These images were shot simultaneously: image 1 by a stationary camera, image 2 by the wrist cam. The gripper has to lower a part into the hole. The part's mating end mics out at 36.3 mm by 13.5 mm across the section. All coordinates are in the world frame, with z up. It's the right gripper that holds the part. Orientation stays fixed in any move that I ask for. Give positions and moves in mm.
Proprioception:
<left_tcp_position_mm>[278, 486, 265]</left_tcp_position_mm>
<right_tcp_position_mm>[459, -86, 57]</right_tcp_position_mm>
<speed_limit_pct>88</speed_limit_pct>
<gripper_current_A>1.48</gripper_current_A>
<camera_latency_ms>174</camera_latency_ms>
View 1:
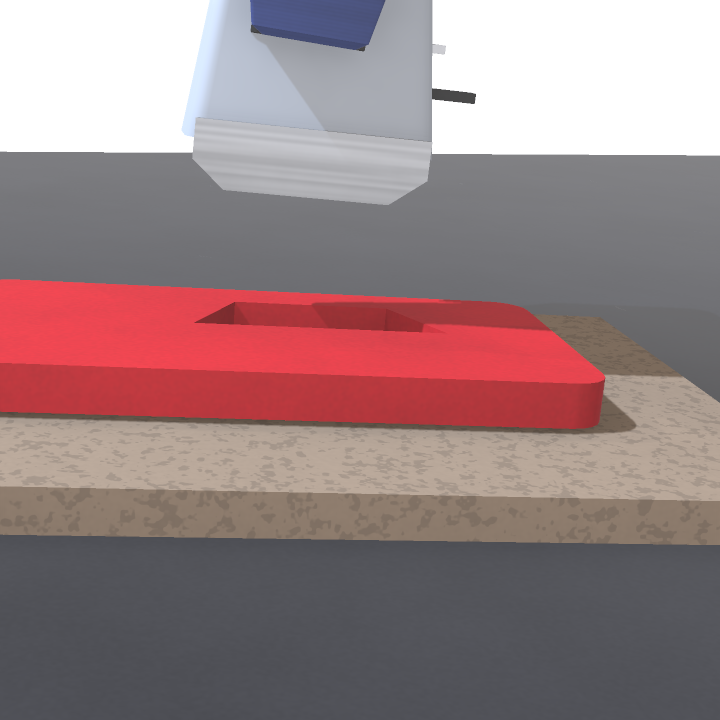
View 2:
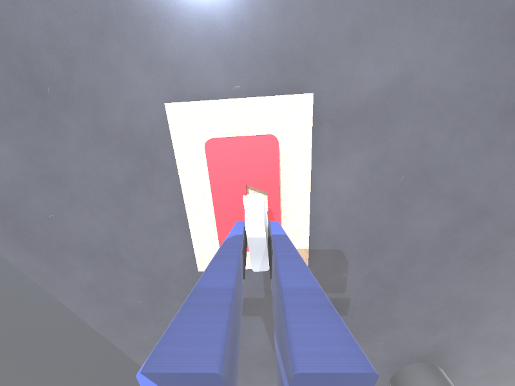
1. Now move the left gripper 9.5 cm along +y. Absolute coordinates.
[278, 581, 265]
